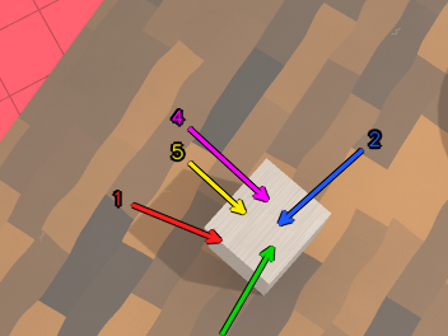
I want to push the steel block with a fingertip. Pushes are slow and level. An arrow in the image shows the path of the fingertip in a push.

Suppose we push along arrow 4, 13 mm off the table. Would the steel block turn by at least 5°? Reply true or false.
true
